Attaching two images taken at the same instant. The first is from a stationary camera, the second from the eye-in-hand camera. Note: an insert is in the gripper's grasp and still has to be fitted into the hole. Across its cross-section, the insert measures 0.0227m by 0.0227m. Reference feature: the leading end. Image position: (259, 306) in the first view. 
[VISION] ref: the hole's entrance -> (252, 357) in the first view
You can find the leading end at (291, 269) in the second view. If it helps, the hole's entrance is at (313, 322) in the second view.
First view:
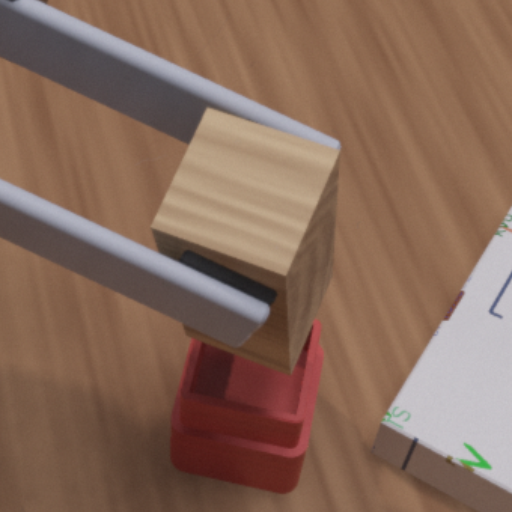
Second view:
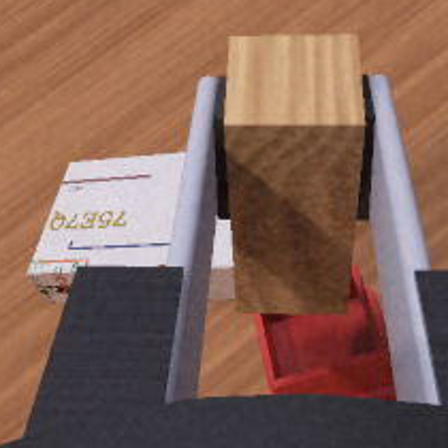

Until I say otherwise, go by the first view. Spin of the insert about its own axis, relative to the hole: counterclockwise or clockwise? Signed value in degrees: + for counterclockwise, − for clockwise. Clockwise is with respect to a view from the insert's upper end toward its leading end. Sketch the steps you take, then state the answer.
Across its leading end, its midline runs from (208, 287) to (311, 325)
Matched to the hole, that would run from (204, 297) to (314, 315)
So it's rolled about 12° clockwise
Answer: -12
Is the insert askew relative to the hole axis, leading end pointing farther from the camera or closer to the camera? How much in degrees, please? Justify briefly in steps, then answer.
If it were straight, the insert would be seen about 34° from end-on
It's seen about 20° from end-on
Its upper end leans 34 - 20 = 14° closer to the camera, so its leading end points farther from the camera
Answer: 14° farther
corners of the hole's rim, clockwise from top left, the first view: (211, 304), (313, 324), (296, 415), (188, 392)
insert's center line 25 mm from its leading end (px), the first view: (253, 259)
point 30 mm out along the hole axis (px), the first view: (262, 280)
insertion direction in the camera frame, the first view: [0.03, 0.55, 0.83]
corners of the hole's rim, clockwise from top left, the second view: (256, 297), (350, 268), (376, 349), (274, 379)
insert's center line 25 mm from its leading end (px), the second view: (292, 192)
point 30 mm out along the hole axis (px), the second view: (279, 242)
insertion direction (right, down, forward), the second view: [0.33, 0.66, 0.67]
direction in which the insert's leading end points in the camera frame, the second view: [0.07, 0.68, 0.73]
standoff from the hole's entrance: 20.6 mm
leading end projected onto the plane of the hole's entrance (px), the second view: (313, 322)
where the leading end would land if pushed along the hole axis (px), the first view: (252, 357)
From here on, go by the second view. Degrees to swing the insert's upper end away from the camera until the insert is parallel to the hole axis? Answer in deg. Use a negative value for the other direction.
6
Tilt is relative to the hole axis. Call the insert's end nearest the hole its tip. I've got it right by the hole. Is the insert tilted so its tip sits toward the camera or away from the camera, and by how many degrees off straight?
Tip away from the camera, 6°
